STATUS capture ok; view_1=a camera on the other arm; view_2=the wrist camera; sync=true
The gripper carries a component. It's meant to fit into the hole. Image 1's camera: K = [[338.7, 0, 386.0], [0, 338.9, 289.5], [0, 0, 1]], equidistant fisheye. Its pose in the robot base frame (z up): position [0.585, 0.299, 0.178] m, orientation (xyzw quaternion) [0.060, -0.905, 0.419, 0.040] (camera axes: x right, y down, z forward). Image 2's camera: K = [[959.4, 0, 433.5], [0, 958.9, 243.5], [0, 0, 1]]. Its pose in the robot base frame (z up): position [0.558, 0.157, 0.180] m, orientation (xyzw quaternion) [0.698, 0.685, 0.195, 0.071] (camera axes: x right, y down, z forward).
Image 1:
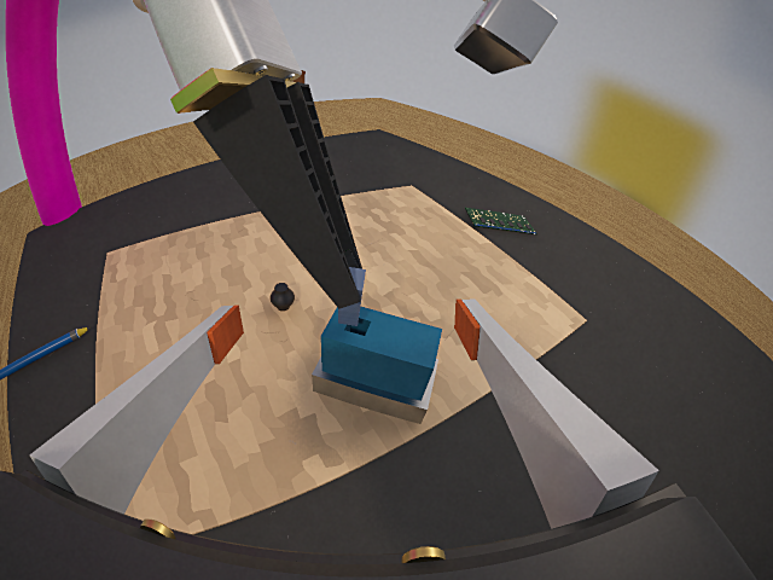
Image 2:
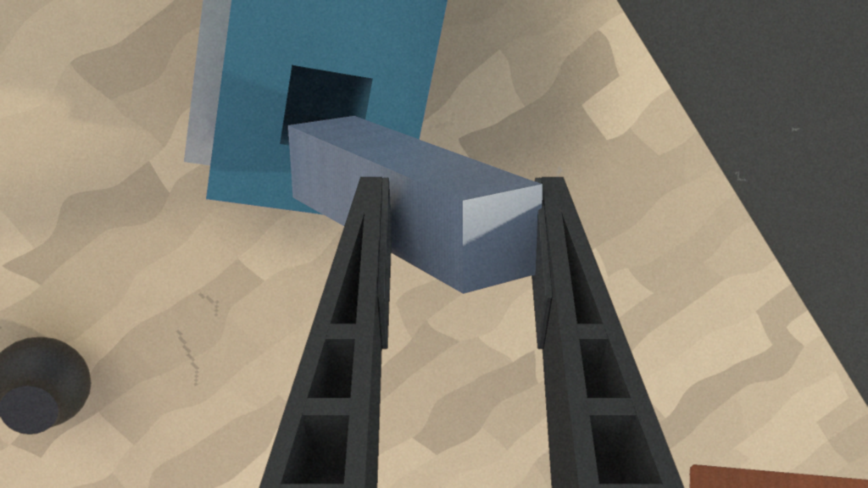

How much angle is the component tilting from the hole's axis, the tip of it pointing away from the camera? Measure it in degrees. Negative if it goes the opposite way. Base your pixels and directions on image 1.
23
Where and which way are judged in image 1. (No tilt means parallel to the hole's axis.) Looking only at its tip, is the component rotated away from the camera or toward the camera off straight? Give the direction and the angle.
Away from the camera, 23°
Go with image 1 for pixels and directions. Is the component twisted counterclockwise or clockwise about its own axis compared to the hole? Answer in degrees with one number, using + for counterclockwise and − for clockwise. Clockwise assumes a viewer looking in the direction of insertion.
12
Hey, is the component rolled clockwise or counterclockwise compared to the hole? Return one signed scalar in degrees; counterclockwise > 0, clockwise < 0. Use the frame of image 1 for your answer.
12
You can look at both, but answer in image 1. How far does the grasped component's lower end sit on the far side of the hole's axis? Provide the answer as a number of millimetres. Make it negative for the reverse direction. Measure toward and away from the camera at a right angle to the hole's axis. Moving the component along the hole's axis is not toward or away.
1.3
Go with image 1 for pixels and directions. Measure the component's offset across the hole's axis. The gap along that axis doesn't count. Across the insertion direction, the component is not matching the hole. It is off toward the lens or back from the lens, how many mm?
Back from the lens, 1.3 mm.
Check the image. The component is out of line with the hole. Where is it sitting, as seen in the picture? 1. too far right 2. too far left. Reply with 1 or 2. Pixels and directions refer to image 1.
2
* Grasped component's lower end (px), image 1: (349, 315)
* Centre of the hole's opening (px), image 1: (357, 325)
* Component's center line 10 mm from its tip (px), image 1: (349, 308)
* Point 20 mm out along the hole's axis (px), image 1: (360, 299)
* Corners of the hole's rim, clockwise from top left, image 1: (351, 315), (371, 321), (364, 336), (344, 330)
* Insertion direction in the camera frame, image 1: [-0.12, 0.75, 0.65]
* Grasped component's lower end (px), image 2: (323, 156)
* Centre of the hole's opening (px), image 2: (326, 111)
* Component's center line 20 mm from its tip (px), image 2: (391, 187)
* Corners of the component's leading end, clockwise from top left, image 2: (288, 125), (354, 115), (357, 185), (292, 197)
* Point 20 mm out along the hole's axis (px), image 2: (336, 147)
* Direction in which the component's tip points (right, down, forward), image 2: [-0.54, -0.28, 0.79]
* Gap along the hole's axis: 6.0 mm
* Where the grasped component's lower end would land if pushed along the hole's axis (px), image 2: (321, 145)
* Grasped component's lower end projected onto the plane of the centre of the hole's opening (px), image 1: (348, 323)
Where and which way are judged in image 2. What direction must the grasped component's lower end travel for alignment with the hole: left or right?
Right
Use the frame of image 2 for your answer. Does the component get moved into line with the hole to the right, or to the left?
right
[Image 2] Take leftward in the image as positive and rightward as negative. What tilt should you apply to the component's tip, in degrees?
-22°
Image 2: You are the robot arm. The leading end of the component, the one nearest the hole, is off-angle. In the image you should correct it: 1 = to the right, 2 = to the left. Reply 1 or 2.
1
